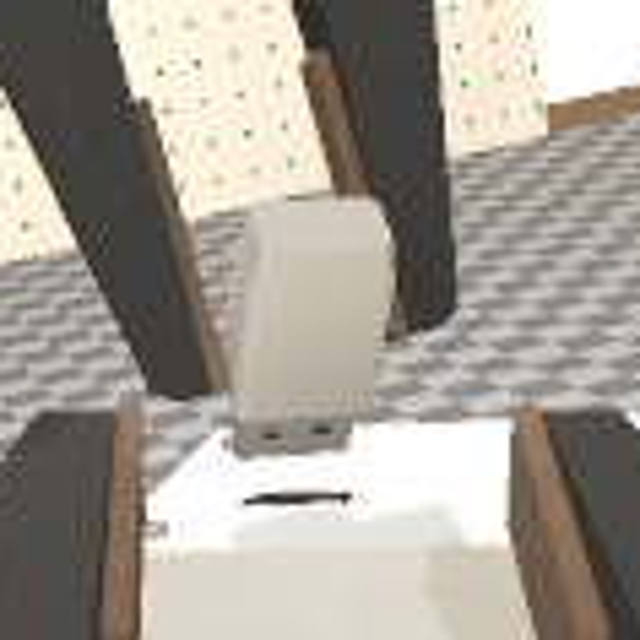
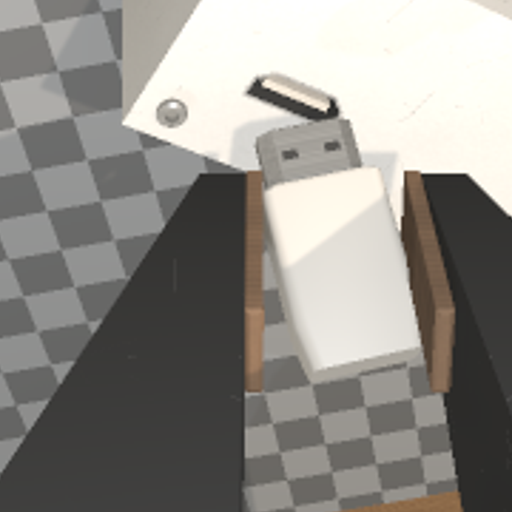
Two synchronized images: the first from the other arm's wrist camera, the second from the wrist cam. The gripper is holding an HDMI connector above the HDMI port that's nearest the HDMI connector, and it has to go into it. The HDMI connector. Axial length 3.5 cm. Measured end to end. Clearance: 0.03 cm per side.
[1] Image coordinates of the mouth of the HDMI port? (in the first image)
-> (296, 499)
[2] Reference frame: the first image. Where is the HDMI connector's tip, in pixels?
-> (288, 444)
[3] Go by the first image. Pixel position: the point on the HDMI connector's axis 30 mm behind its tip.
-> (316, 256)
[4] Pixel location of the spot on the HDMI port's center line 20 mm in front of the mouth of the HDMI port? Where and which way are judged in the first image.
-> (270, 344)
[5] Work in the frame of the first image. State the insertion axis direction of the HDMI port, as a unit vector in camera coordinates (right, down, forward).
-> [0.17, 0.96, 0.20]
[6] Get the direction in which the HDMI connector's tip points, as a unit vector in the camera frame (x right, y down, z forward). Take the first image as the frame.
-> [-0.08, 0.78, 0.62]
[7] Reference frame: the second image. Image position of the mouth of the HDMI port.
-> (296, 98)
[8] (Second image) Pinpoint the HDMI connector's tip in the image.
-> (302, 128)
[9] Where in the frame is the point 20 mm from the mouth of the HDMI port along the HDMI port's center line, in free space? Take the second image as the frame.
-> (312, 188)
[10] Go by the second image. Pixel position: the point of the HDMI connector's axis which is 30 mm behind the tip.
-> (356, 330)
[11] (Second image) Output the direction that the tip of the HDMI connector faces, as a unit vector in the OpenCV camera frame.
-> [-0.23, -0.89, 0.40]
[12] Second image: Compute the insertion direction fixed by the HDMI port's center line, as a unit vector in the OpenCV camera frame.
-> [-0.08, -0.58, 0.81]
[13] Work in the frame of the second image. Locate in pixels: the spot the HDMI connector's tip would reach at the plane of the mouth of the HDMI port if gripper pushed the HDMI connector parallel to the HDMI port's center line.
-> (297, 98)
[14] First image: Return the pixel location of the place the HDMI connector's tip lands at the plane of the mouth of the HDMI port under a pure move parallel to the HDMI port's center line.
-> (297, 499)
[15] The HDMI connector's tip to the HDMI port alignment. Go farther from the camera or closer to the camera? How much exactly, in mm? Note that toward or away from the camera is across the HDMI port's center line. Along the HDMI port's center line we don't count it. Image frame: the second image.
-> 0.0 mm
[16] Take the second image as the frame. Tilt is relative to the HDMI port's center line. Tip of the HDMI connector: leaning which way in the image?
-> Left
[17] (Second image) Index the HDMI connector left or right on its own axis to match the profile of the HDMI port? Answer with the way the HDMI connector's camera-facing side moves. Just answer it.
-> Right
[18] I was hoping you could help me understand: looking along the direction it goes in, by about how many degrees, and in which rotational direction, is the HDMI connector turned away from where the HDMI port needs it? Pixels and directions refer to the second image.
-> 31° counterclockwise
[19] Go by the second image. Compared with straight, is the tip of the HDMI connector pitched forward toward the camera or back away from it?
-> The tip is pitched forward toward the camera.
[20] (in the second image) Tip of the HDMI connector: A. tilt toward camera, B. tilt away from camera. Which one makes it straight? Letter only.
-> B
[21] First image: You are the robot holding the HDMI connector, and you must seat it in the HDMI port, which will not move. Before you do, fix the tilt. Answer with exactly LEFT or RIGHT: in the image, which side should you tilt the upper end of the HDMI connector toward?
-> LEFT
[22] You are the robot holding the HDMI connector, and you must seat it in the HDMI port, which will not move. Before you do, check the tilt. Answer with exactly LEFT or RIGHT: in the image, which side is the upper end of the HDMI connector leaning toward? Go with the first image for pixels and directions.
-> RIGHT
